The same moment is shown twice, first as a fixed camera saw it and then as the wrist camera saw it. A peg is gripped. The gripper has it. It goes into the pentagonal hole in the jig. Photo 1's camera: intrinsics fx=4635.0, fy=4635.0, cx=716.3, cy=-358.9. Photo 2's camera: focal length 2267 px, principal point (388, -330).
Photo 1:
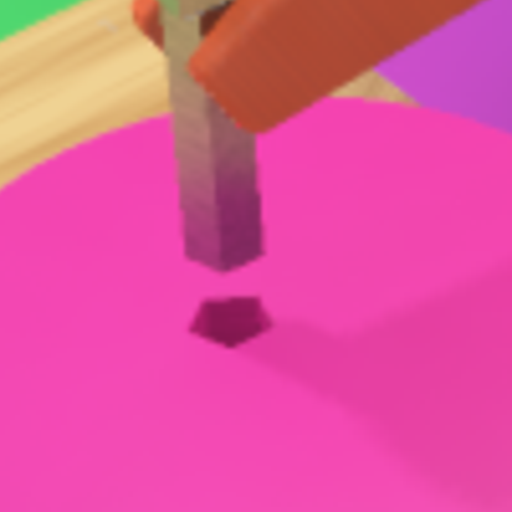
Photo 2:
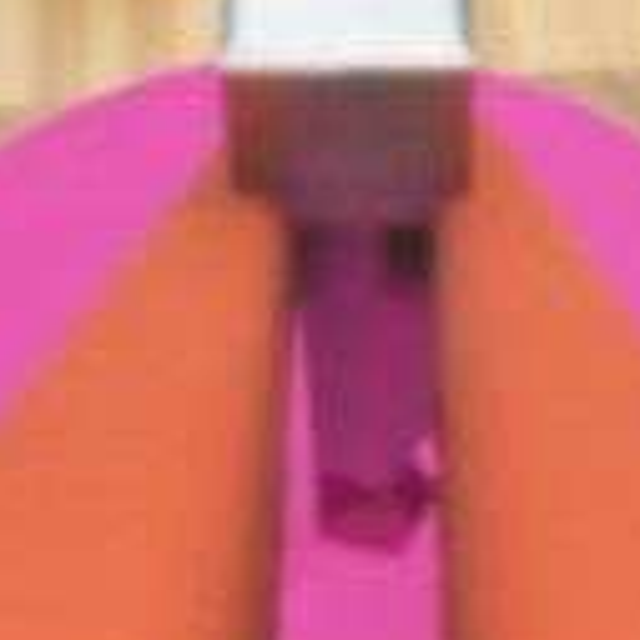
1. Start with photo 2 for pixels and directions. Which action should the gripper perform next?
Roll the peg 4.0° anticlockwise, as seen from its top. Then push it straight in.
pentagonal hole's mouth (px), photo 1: (231, 319)
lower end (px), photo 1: (226, 248)
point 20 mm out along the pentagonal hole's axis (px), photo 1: (219, 176)
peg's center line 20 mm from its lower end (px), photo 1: (213, 104)
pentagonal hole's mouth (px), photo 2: (372, 494)
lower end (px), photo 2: (367, 429)
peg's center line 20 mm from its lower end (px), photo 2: (361, 282)
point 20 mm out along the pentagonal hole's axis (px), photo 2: (369, 363)
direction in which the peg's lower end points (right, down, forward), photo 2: [0.01, 0.70, 0.71]
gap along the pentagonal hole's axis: 1.03 cm
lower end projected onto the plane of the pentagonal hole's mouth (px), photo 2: (369, 493)
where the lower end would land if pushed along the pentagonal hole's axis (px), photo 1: (232, 320)
